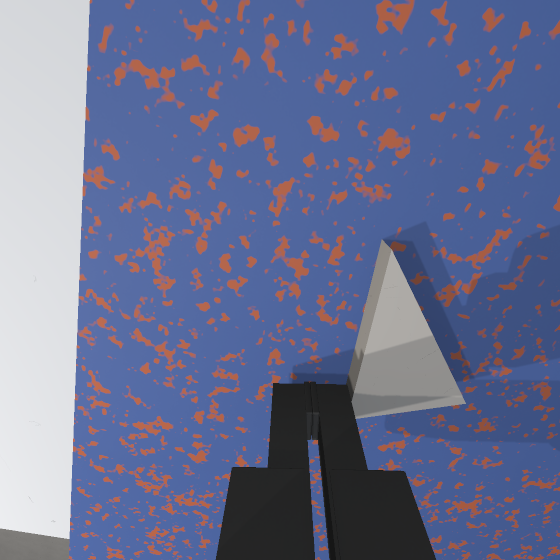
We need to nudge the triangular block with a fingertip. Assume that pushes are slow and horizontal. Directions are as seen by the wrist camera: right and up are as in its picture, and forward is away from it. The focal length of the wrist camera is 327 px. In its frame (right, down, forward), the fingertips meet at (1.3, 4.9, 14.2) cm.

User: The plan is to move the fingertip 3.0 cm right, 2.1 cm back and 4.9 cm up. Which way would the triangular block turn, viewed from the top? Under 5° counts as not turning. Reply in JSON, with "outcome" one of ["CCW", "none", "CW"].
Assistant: {"outcome": "CW"}

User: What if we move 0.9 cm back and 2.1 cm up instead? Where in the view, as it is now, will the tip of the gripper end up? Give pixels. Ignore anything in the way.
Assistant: (311, 349)
